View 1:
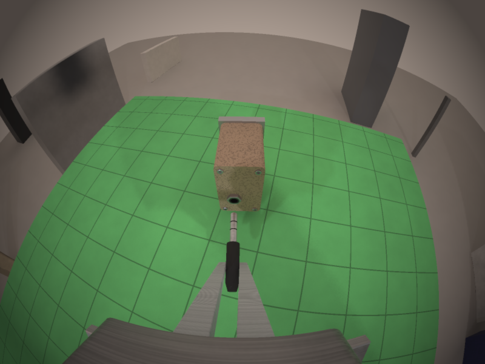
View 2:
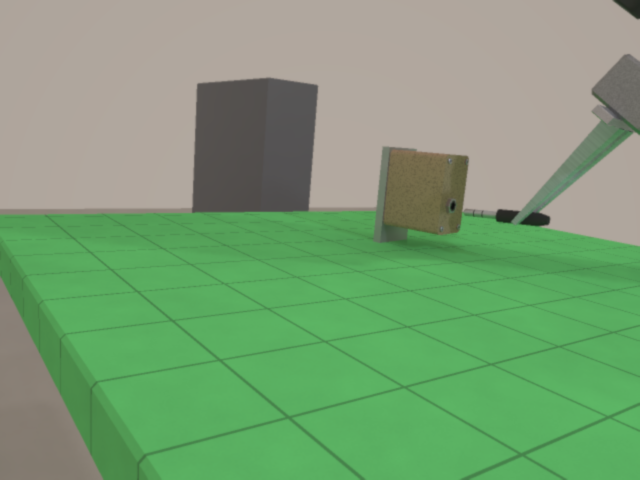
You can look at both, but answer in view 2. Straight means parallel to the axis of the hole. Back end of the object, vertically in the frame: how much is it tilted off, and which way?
3°, up
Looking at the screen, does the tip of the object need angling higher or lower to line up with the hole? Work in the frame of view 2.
Higher
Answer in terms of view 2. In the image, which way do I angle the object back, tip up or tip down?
Tip up
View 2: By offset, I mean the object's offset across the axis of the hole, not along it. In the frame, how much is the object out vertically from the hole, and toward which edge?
3.5 mm, toward the bottom edge
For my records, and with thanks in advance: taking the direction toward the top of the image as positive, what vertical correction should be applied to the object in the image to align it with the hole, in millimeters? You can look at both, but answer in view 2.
+3.5 mm
